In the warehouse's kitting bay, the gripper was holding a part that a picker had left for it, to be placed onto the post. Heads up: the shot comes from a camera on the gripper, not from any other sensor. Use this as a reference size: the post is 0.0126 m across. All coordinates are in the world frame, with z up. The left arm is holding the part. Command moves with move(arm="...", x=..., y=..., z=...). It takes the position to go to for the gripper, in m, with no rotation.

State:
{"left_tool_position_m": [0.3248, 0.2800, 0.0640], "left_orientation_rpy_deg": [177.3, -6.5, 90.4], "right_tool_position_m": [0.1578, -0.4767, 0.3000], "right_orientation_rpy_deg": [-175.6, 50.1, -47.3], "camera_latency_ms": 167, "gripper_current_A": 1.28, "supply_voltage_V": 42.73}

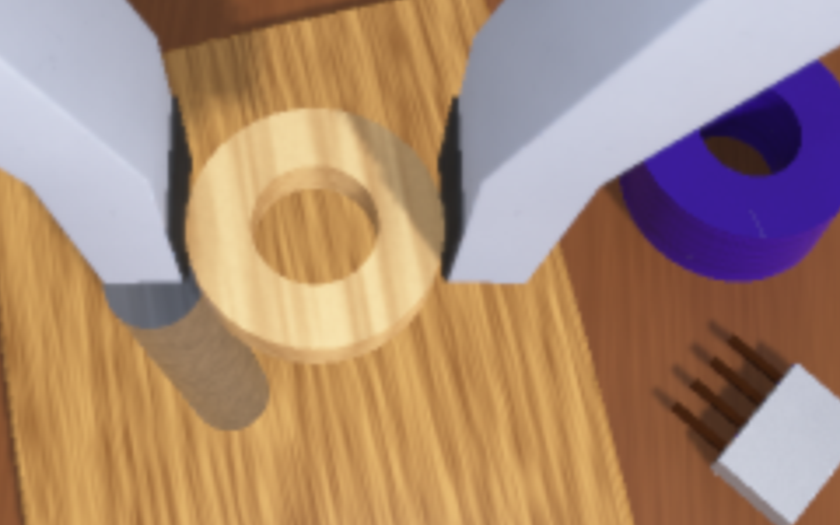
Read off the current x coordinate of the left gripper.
0.3248 m
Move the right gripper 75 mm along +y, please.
move(arm="right", x=0.1578, y=-0.4017, z=0.3000)
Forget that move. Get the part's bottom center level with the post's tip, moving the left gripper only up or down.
move(arm="left", x=0.3248, y=0.2800, z=0.0597)
